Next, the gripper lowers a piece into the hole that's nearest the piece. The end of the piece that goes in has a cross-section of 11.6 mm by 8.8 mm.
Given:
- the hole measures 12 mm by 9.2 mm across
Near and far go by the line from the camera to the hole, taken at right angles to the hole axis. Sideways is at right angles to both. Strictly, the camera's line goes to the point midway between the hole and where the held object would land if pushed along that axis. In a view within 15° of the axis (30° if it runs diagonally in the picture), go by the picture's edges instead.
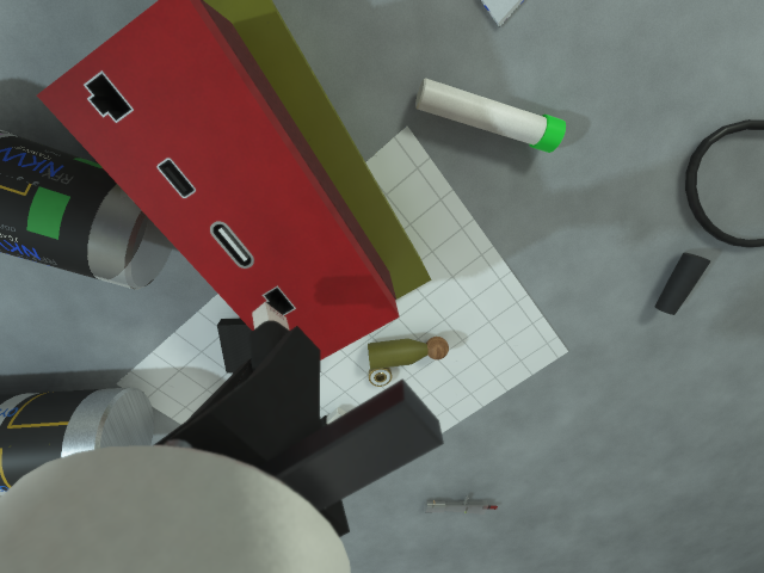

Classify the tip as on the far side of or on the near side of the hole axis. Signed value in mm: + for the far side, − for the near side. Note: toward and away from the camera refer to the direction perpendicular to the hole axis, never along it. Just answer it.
-1.4
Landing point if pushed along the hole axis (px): (276, 297)

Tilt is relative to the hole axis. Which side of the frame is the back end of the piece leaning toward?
Right

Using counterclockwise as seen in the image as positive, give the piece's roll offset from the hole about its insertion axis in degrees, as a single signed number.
6

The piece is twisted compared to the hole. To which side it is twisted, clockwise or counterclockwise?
Counterclockwise
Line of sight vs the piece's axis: 36°
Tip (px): (269, 314)
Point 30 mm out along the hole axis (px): (265, 340)
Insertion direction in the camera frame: [-0.09, -0.44, 0.90]
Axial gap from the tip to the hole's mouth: 15.0 mm
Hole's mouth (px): (279, 301)
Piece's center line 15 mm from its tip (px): (274, 338)
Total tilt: 18°
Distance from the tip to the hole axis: 2.3 mm
